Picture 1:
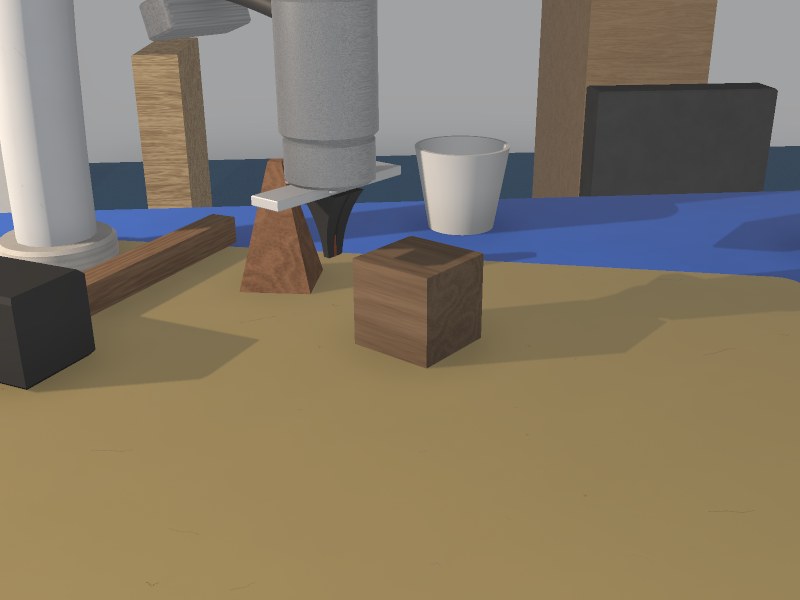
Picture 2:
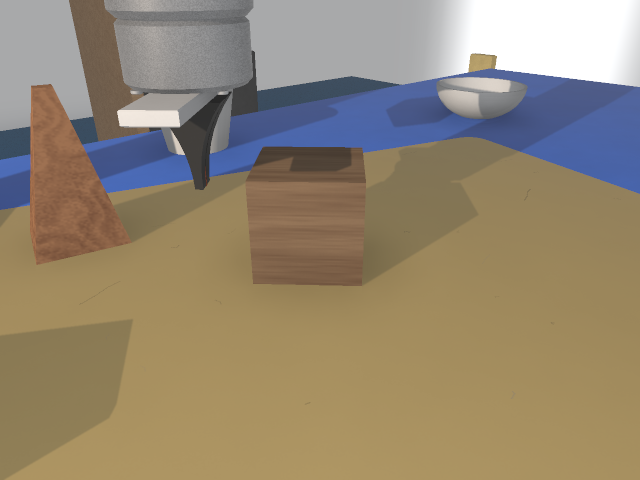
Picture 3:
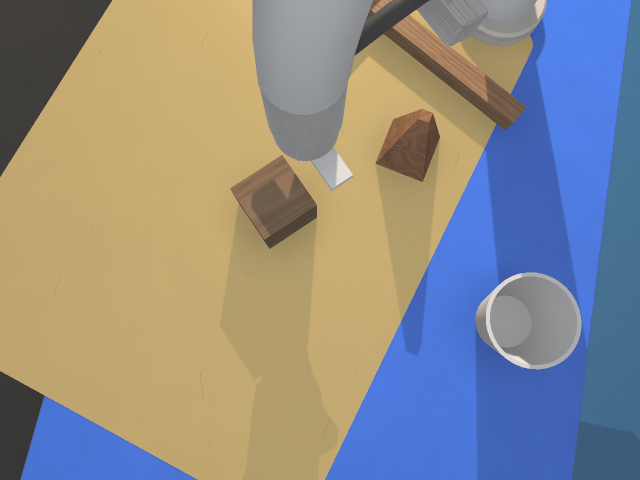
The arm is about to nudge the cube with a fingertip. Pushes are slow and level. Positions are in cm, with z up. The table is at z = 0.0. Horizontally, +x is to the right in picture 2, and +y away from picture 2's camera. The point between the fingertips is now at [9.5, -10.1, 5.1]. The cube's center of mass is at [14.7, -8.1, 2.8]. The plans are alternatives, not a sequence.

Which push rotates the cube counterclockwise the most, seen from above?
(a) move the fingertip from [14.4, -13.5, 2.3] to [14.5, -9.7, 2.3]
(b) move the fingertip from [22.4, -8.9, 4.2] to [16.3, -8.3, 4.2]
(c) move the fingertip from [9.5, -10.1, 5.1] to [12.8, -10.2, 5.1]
(c)

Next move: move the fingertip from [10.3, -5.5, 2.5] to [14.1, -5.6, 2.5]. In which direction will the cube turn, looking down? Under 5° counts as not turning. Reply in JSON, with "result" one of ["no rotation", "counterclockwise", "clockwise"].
{"result": "clockwise"}

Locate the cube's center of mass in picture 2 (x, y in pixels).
[309, 212]

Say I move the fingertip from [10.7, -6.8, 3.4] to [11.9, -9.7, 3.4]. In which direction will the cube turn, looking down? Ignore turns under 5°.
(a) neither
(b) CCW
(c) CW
b

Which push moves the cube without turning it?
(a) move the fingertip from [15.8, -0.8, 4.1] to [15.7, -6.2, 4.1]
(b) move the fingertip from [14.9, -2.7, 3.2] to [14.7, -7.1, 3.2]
(b)
